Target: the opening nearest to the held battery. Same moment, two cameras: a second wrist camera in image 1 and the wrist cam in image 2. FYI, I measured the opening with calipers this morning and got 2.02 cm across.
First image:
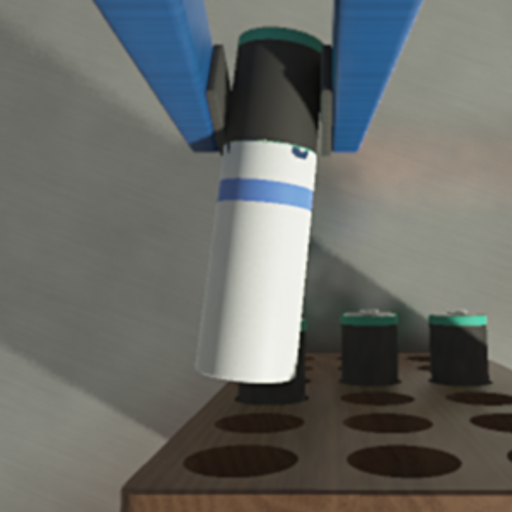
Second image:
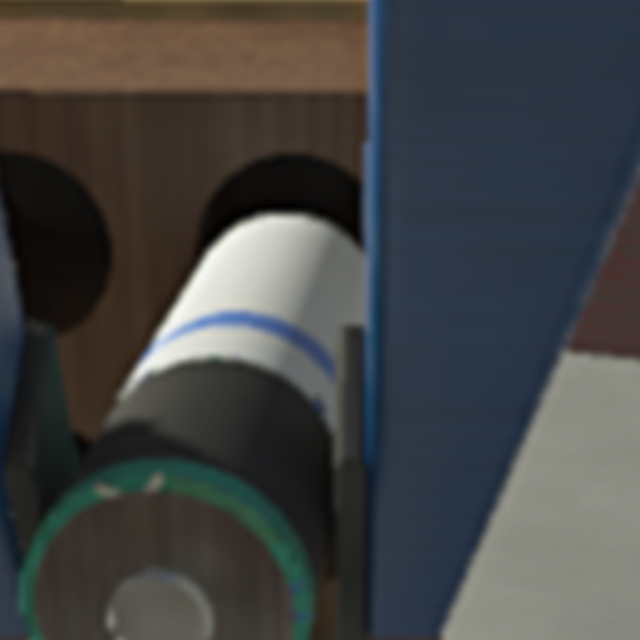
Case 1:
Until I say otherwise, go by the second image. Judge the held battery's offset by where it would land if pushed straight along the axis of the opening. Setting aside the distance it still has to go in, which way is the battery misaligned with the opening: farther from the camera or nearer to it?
Farther
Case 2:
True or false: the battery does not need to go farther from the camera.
True
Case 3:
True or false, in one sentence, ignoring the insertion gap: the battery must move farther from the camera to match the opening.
False, it must not move farther from the camera.
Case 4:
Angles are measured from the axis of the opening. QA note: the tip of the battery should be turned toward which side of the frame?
Left
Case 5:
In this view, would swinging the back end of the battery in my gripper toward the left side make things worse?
Yes
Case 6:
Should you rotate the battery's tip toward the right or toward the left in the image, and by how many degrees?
Toward the left, 5°
